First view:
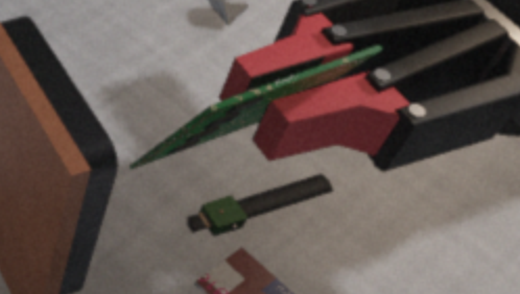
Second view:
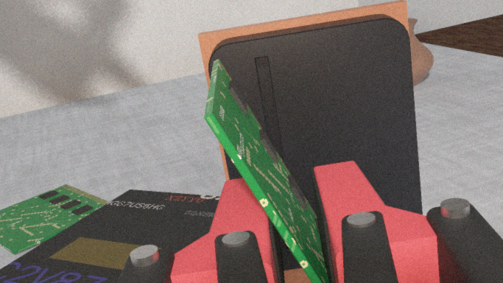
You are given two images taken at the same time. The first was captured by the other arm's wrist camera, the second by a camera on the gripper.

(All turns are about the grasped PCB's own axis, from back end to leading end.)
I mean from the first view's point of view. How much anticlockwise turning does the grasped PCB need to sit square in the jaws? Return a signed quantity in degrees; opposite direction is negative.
22
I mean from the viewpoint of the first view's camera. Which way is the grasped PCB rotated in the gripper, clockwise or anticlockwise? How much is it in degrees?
22 degrees clockwise
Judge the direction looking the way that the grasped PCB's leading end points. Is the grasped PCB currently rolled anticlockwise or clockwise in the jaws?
anticlockwise
